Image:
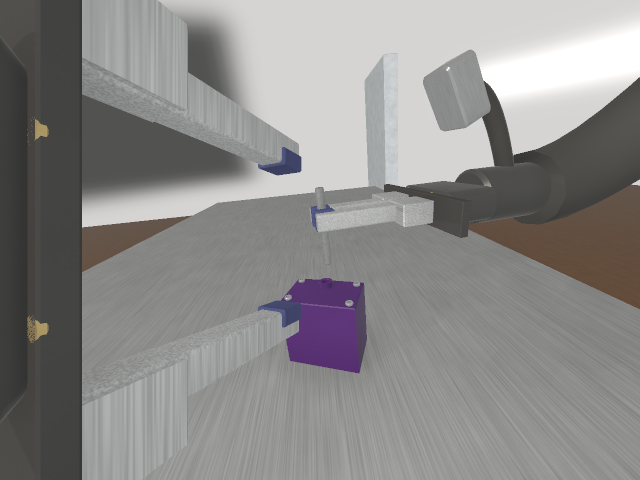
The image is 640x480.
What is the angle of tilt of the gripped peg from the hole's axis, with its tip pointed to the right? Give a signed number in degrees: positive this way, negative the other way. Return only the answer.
1
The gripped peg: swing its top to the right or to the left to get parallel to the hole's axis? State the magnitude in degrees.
Right, 1 degree
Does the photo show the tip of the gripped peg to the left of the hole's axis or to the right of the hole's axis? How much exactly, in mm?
Right, 3 mm
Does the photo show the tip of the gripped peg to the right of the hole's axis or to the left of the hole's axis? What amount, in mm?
Right, 3 mm
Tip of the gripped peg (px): [327, 263]
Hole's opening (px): [325, 280]
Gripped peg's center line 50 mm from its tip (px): [321, 205]
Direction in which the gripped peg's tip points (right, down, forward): [0.11, 0.92, 0.37]
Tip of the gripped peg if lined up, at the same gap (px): [324, 264]
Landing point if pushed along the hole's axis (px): [329, 280]
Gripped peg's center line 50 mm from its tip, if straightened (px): [322, 205]
